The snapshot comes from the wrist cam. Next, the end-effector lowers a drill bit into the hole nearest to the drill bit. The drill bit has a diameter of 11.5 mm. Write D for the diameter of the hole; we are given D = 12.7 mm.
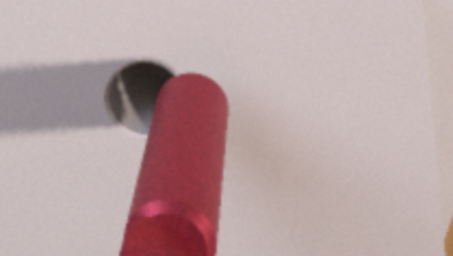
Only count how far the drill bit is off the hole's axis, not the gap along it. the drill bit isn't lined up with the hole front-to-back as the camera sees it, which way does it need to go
back, away from the camera
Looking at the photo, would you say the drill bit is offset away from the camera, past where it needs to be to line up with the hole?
No
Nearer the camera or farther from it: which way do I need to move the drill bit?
Farther from it.
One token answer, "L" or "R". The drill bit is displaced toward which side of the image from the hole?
R
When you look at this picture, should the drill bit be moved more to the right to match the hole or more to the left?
left
